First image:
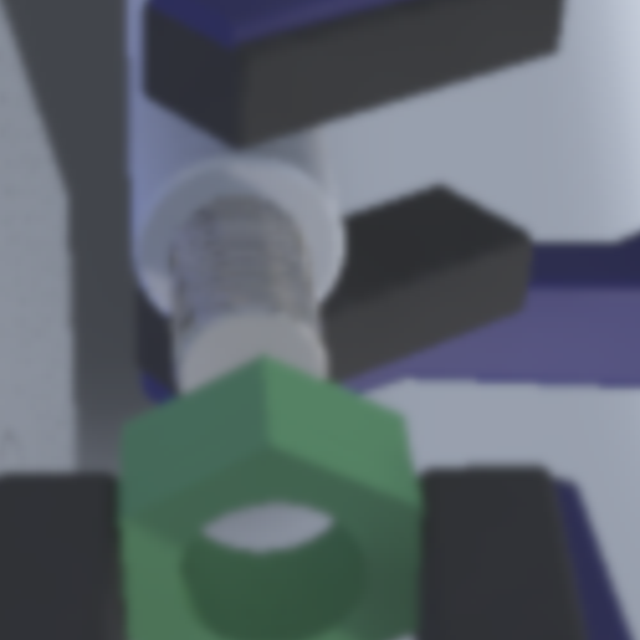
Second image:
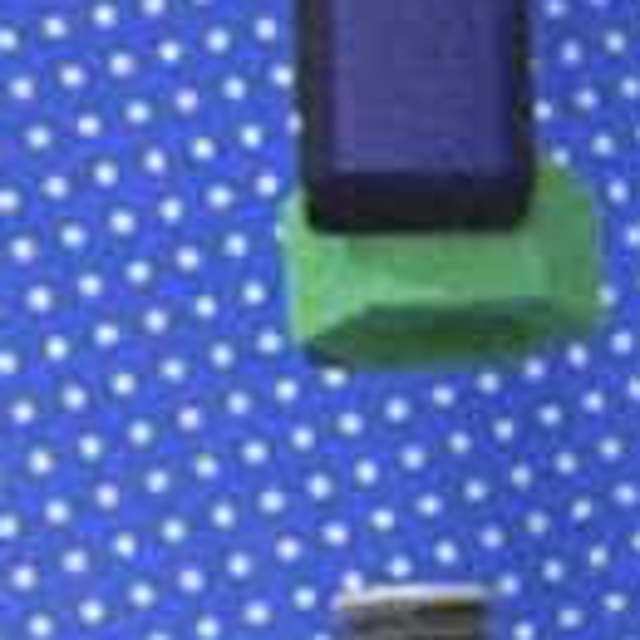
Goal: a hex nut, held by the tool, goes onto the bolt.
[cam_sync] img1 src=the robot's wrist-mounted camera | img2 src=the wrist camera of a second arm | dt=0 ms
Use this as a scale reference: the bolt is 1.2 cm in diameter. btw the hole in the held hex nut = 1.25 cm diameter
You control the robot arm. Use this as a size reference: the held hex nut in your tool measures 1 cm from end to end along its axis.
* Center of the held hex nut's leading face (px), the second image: [449, 338]
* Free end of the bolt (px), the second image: [414, 595]
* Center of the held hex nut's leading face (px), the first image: [264, 481]
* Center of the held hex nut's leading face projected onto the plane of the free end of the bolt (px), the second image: [461, 593]
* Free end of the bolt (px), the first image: [251, 374]
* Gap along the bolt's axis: 18 mm
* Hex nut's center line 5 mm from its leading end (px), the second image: [444, 268]
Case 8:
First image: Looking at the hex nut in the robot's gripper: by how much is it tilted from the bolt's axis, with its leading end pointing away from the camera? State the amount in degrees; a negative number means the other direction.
-1
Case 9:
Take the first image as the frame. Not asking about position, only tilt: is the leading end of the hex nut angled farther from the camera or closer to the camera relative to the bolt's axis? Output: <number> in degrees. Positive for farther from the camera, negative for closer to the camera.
-1
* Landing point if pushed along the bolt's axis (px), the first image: [249, 338]
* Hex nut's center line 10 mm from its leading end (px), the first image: [272, 576]
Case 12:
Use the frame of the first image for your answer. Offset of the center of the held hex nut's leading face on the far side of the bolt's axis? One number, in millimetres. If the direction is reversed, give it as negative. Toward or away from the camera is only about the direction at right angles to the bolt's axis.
-3
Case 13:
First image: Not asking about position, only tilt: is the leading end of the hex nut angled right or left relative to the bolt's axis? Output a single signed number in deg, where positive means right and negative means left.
1
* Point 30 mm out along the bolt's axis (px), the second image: [394, 169]
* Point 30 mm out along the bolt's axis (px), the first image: [277, 632]
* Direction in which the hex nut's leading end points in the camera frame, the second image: [0.07, 1.00, -0.05]
